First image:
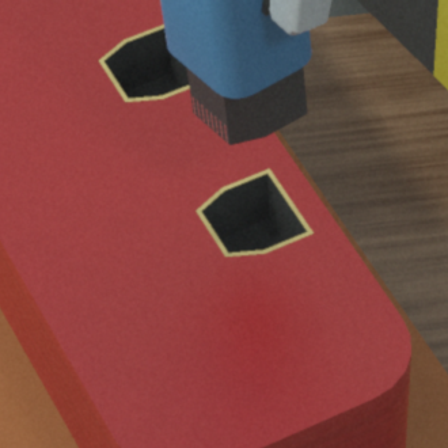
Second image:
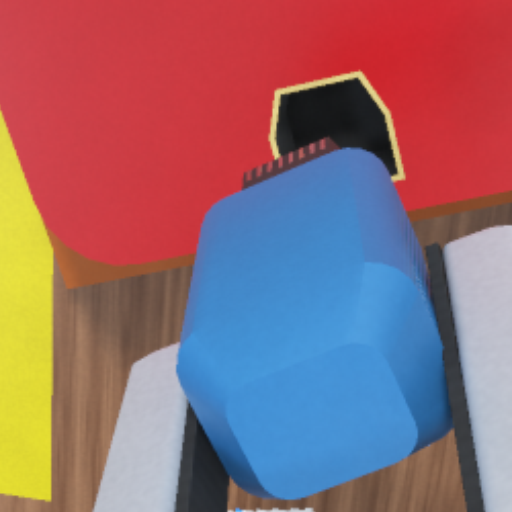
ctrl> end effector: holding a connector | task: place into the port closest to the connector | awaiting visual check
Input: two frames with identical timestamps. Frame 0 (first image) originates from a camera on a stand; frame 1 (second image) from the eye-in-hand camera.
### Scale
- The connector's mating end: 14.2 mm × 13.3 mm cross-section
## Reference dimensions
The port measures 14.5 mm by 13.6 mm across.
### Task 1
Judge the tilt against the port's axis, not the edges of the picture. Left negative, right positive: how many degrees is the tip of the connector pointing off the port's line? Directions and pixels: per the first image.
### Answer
3°

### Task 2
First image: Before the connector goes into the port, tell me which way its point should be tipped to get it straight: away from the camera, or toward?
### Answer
Away

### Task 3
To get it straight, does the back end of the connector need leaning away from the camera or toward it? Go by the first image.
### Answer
Toward the camera

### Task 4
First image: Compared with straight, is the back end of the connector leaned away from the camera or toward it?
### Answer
Away from the camera

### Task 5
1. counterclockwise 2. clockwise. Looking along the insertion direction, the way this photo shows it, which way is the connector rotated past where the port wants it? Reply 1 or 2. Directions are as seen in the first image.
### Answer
1

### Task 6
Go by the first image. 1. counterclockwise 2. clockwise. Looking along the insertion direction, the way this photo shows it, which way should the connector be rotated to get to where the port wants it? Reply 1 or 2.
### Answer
2

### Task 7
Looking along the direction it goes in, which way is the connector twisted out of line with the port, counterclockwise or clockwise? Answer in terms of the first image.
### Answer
It's twisted 9° counterclockwise out of line.
